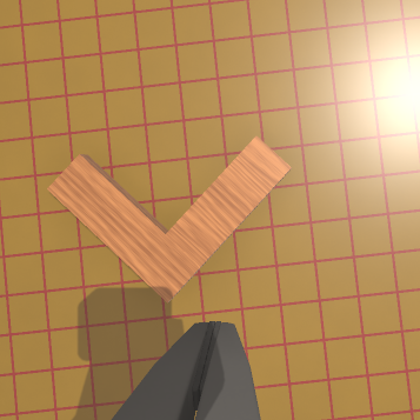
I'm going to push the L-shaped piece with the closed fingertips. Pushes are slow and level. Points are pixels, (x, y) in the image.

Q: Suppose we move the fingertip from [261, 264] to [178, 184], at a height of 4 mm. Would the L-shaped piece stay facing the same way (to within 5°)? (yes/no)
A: no
